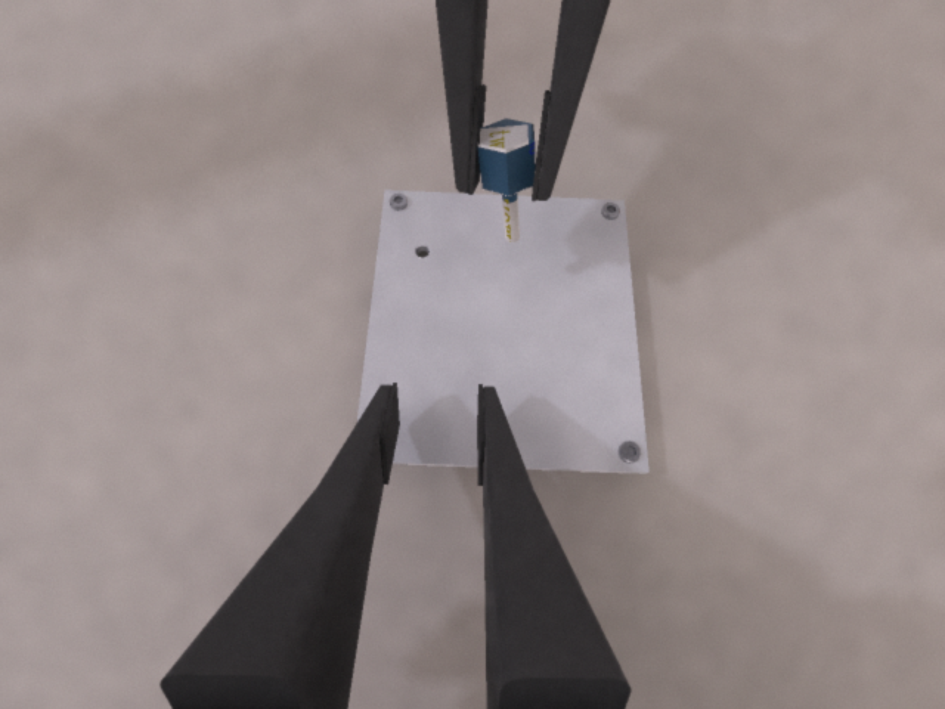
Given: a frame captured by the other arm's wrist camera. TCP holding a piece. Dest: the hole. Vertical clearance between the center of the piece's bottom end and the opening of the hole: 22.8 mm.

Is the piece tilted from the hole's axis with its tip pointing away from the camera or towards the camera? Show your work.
If it were straight, the piece would be seen about 35° from end-on
It's seen about 51° from end-on
Its back end leans 51 - 35 = 16° away from the camera, so its tip points towards the camera
Final answer: towards
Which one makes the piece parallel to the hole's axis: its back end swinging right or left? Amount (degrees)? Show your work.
Tip at x=512, y=238
30 mm back along its center line: x=506, y=140
If it were straight, that would be at x=525, y=164
The difference has a component of 17.4 px left
At about 4.21 px/mm, that's 17.4 / 4.21 = 4.1 mm
Its back end leans asin(4.1 / 30) = 8° that way, so its tip points right
Final answer: right, 8°
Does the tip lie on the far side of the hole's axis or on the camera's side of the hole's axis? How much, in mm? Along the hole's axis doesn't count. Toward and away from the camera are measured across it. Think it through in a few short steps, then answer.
Tip at x=512, y=238, hole at x=422, y=251
Gap along the axis ≈ 22.8 mm
Pushed straight in, it lands at x=505, y=278
Its miss has a component of 25.7 px towards the camera
Scale that way ≈ 2.6 px/mm
Offset = 25.7 / 2.6 = 9.9 mm
Final answer: camera's side, 9.9 mm
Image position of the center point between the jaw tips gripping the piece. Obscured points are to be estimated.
x=504, y=191
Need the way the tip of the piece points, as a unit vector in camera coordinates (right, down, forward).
[0.11, 0.61, 0.78]
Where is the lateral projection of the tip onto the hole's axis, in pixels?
x=417, y=208
